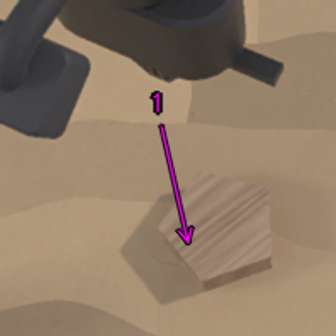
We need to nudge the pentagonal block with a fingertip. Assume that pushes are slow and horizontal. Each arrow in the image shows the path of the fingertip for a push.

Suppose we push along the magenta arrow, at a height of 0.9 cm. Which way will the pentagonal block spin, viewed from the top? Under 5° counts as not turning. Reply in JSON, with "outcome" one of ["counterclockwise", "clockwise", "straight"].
{"outcome": "counterclockwise"}
